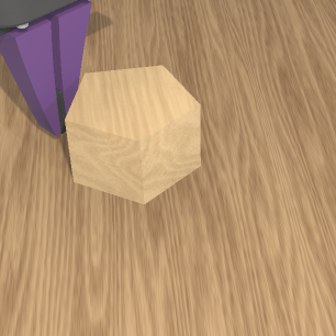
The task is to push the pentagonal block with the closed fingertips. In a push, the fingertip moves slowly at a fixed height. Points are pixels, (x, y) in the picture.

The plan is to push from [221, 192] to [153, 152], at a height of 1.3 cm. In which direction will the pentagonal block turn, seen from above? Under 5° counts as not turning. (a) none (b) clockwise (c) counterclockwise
a
